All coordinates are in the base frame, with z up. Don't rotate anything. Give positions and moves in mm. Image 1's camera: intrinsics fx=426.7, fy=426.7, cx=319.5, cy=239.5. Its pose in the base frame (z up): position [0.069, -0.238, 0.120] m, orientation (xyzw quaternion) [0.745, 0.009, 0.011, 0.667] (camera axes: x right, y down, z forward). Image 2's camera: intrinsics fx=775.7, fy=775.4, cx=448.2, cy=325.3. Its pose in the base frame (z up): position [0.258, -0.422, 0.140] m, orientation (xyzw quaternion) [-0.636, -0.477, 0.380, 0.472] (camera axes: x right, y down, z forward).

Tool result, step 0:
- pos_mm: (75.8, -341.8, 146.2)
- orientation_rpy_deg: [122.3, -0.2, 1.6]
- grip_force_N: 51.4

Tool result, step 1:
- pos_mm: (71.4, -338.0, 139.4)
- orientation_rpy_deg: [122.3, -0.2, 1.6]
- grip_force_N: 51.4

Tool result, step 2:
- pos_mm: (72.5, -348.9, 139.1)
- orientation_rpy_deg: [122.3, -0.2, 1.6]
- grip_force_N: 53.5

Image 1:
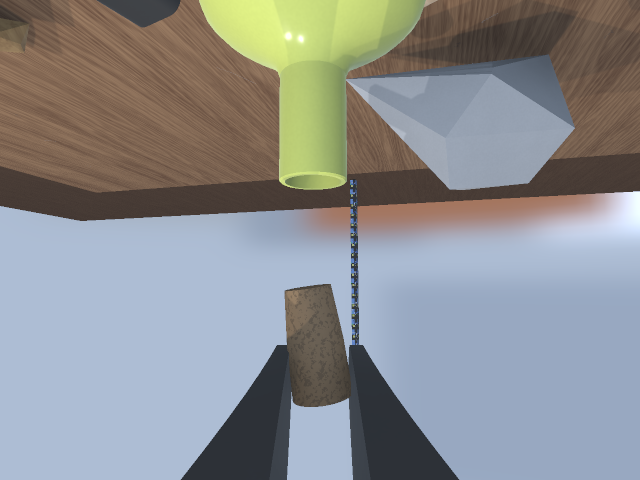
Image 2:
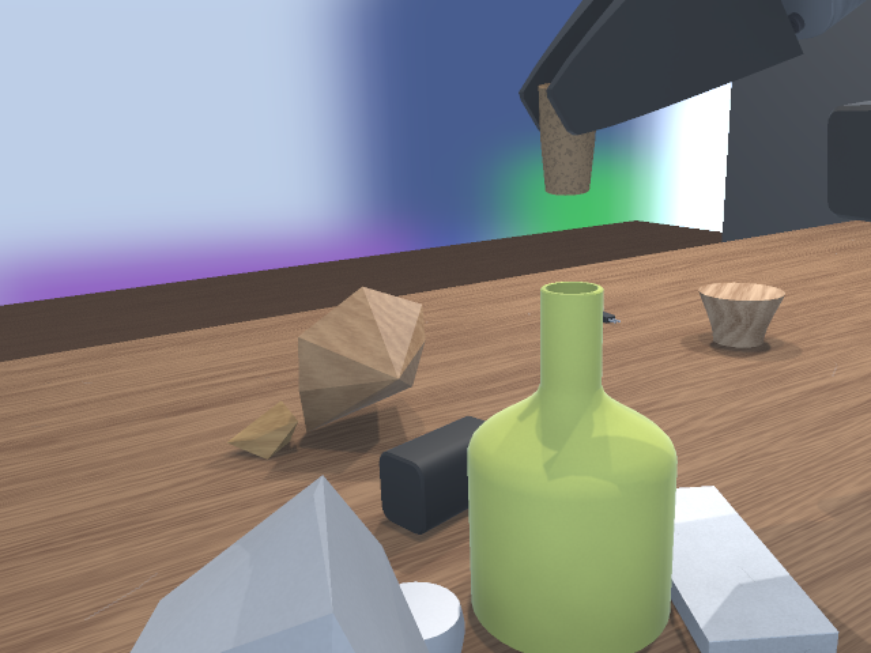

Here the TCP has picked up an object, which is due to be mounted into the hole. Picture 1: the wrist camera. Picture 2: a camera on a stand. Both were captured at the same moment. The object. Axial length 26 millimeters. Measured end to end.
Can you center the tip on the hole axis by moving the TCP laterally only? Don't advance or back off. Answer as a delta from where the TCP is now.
(1.4, 0.9, 0.0)
